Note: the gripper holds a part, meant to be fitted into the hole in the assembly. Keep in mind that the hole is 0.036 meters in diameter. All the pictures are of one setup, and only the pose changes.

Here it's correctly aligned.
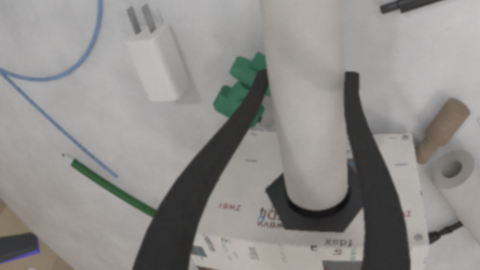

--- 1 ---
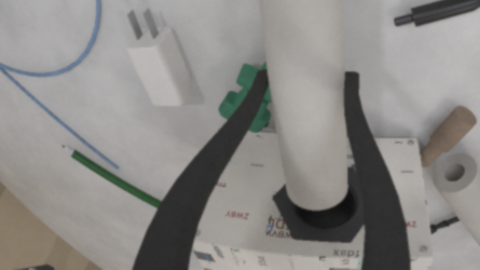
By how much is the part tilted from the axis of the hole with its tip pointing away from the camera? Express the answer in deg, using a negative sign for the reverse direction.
-5
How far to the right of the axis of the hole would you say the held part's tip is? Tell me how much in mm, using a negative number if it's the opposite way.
-4.1
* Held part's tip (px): (317, 186)
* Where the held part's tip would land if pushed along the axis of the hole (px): (317, 197)

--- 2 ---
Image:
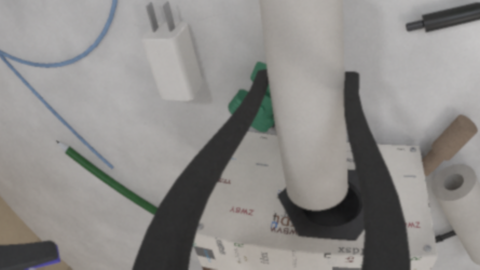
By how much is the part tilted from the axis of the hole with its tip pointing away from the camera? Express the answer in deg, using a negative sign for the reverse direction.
-1
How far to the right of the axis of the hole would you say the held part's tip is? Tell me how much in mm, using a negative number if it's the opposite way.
-8.2
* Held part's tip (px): (317, 186)
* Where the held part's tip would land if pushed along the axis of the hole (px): (316, 199)

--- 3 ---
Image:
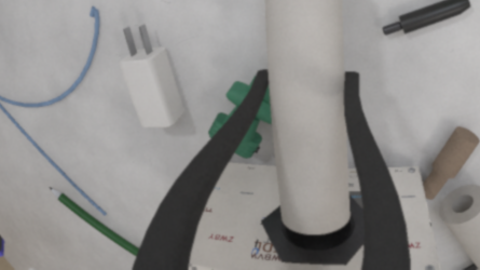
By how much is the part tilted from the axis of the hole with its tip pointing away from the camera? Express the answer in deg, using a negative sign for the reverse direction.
-10
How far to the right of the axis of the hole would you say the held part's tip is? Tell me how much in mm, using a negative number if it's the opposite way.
-0.6
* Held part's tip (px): (315, 215)
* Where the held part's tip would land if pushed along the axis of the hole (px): (317, 227)

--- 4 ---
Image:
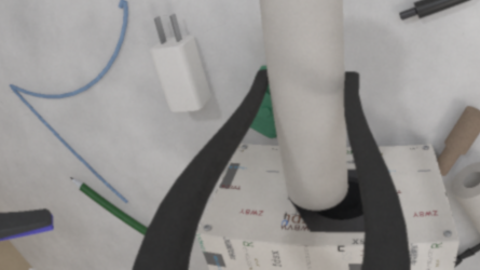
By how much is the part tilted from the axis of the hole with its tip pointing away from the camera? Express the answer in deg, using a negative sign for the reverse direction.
9
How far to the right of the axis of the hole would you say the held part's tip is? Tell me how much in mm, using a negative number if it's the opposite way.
-14.1
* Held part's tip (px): (317, 186)
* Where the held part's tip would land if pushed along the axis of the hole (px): (317, 194)

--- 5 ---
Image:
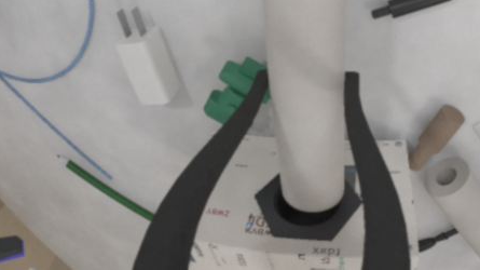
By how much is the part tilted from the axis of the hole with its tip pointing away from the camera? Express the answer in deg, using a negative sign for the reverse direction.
-1
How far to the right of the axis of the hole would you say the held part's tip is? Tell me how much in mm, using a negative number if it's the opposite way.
4.2
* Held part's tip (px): (313, 188)
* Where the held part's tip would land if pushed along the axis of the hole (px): (313, 194)

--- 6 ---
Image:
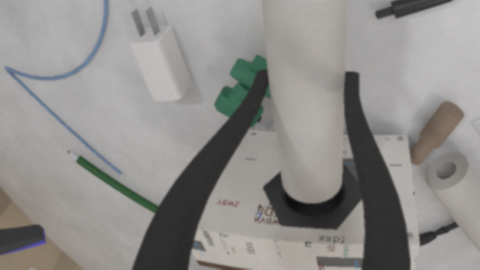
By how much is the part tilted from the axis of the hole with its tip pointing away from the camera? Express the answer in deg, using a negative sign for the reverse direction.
5
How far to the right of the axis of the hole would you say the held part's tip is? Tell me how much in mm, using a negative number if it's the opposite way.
0.0
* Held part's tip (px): (312, 179)
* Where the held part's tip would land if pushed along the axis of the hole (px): (313, 190)

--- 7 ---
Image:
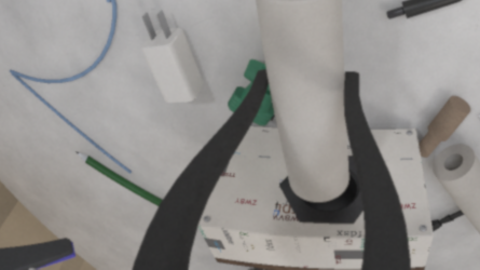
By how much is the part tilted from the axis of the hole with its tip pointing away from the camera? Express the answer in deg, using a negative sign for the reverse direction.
3
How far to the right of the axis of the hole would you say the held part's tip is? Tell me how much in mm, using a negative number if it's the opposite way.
-5.3
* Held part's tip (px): (319, 177)
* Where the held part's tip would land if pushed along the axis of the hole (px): (320, 193)
